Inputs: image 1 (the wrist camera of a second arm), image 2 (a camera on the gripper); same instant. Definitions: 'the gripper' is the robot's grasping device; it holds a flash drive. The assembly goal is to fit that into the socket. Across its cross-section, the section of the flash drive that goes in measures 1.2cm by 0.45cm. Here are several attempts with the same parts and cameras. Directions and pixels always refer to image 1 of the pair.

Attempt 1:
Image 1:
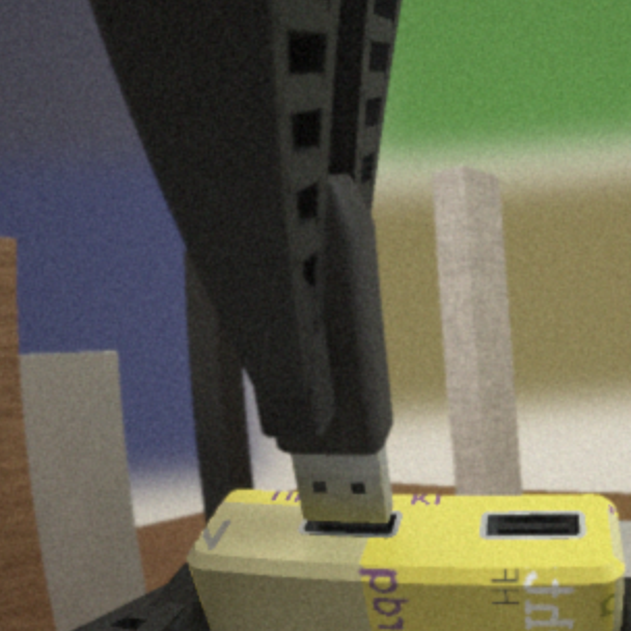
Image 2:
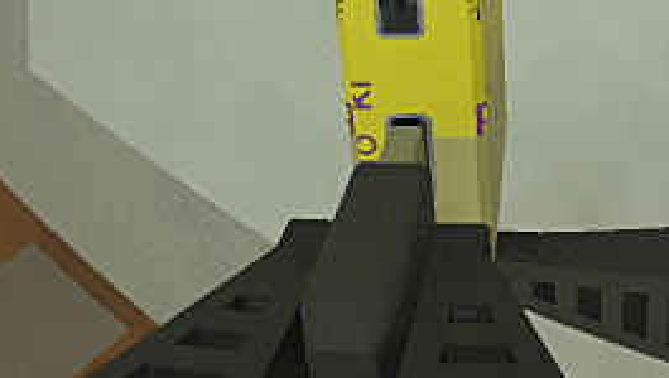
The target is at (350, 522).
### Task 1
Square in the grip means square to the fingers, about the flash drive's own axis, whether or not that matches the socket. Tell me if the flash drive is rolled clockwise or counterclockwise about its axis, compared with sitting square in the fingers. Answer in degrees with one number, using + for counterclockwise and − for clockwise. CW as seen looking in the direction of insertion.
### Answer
0
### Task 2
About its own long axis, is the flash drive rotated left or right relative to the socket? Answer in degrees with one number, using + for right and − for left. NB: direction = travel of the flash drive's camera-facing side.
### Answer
0
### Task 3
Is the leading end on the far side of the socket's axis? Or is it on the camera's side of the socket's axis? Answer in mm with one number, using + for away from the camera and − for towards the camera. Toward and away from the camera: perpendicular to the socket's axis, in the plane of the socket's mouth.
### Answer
0.0
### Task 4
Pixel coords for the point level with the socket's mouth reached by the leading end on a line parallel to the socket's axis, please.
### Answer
(350, 522)

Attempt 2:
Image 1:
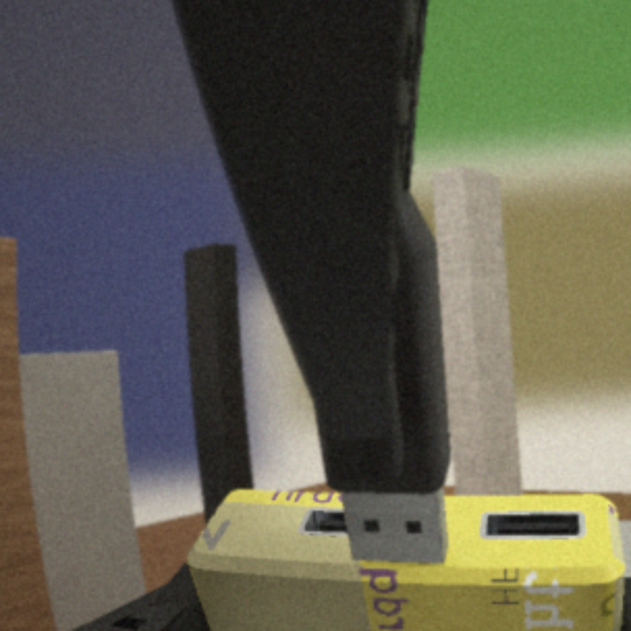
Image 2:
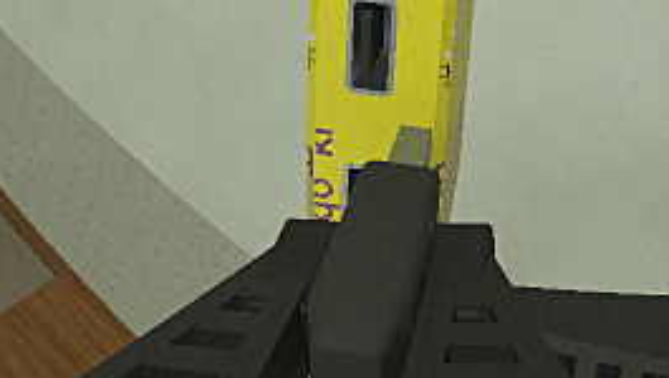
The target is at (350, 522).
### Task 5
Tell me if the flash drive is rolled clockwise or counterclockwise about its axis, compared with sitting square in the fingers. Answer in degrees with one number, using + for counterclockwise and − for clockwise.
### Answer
-8
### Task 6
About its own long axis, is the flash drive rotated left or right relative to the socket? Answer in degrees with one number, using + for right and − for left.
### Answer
-1
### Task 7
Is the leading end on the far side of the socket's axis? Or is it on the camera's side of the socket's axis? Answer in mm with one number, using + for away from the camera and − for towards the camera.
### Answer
-8.8
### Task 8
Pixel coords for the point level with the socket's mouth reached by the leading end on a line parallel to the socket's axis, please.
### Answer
(401, 554)
